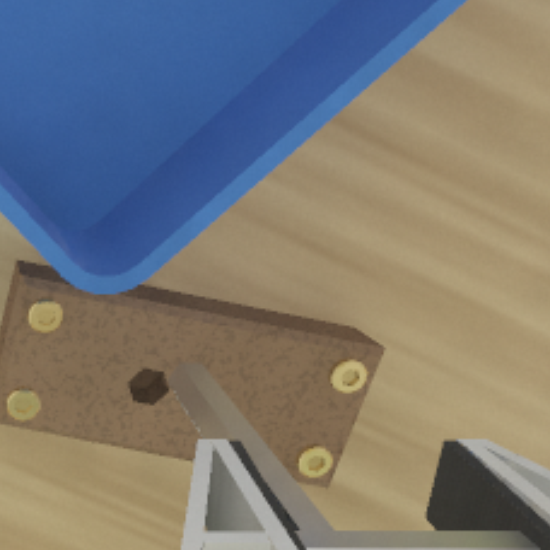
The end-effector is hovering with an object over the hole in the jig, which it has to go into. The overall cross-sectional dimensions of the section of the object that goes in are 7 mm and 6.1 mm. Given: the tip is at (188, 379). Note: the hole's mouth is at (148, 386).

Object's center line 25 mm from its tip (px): (230, 438)
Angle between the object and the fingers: 3°
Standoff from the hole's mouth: 6.1 mm
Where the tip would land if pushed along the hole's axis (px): (179, 367)
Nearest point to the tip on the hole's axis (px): (155, 399)
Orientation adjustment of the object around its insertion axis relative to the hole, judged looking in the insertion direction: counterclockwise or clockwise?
clockwise
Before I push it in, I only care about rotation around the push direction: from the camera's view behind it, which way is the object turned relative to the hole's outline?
Counterclockwise
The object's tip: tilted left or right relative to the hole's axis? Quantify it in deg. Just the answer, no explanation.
0°
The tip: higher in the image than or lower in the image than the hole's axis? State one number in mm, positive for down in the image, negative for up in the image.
-3.7
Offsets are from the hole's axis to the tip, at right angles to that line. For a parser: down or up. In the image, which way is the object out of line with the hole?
up
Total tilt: 0°
